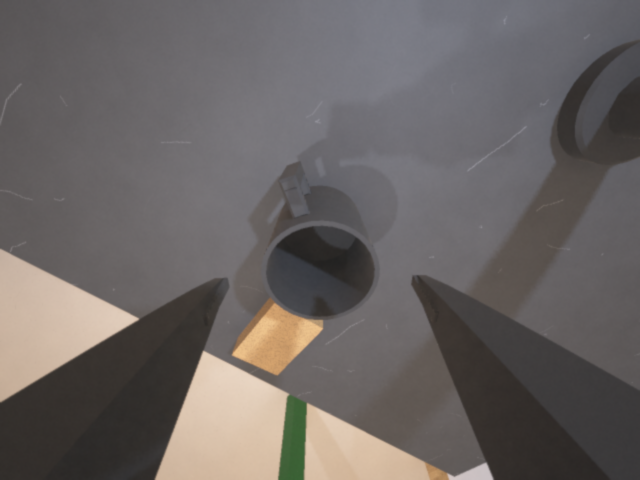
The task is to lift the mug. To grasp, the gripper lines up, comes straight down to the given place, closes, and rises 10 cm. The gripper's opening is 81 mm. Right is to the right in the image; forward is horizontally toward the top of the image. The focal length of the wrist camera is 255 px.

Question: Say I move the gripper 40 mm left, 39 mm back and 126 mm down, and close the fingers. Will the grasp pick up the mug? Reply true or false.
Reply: true

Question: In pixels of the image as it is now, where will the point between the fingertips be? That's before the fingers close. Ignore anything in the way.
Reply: (276, 236)

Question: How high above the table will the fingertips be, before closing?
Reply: 19 mm

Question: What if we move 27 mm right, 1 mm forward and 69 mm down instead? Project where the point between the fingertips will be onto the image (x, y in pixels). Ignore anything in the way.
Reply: (358, 220)

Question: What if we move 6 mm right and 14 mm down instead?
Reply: (332, 263)

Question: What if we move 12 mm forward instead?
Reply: (320, 257)

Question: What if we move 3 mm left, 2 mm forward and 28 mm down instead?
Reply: (314, 247)

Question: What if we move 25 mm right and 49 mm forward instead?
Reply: (389, 168)

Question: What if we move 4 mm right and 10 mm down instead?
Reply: (329, 268)

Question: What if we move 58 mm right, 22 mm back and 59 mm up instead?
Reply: (531, 467)

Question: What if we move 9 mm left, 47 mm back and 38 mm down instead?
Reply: (306, 305)
